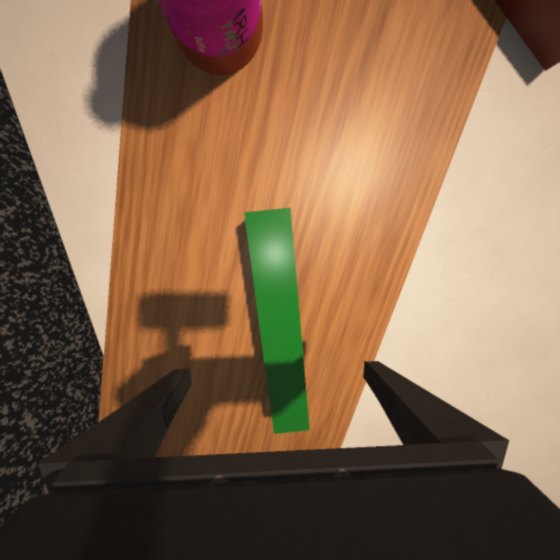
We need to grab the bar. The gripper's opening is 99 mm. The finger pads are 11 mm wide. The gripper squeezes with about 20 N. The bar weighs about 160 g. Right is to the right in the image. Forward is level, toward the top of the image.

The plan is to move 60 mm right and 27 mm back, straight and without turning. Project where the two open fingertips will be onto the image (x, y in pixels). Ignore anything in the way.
(295, 413) and (455, 406)

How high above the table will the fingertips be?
74 mm

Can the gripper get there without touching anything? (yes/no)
yes

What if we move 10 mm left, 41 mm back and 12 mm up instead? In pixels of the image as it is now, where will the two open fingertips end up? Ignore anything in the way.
(171, 455) and (349, 447)

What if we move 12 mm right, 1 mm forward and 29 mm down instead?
(225, 346) and (361, 341)
